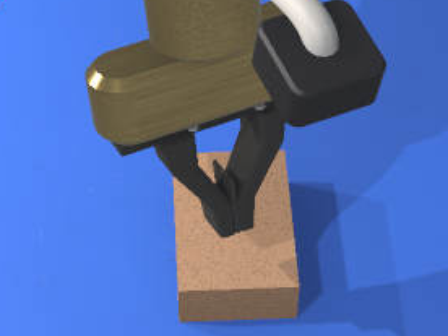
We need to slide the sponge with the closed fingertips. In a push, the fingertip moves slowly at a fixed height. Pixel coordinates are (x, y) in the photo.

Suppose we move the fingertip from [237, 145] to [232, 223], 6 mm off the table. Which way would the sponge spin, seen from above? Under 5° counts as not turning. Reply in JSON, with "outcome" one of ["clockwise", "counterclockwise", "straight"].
{"outcome": "straight"}
